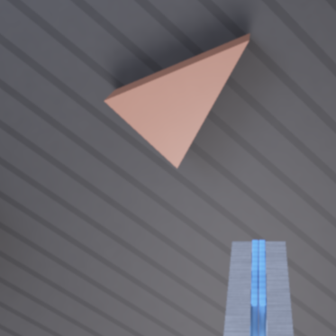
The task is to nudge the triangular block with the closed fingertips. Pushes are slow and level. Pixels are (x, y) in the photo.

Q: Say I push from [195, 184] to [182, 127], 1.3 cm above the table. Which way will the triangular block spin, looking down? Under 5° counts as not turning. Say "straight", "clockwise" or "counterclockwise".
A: clockwise
